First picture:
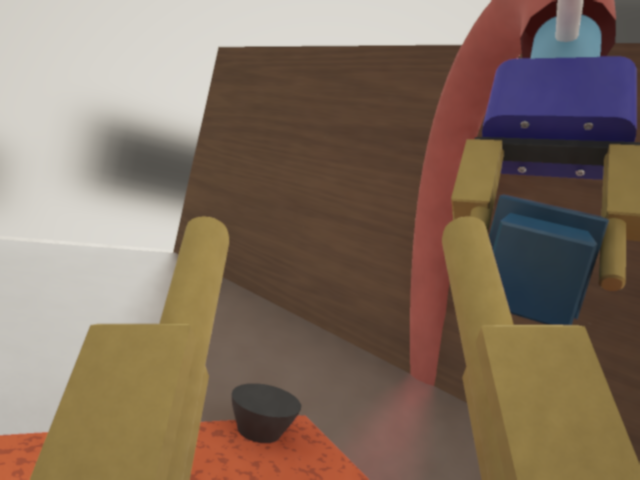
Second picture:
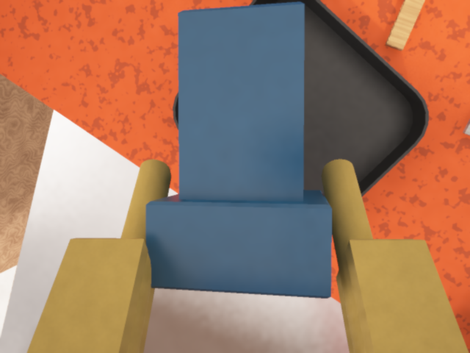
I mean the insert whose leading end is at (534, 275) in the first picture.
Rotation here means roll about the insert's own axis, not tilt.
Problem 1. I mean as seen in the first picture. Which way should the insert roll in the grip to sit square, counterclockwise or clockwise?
Counterclockwise

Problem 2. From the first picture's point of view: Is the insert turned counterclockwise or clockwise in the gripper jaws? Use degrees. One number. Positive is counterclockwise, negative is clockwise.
-9

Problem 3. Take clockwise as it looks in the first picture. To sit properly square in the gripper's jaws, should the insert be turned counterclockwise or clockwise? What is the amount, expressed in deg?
Counterclockwise, 9°

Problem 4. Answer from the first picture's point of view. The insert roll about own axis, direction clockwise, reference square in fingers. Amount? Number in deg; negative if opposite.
+9
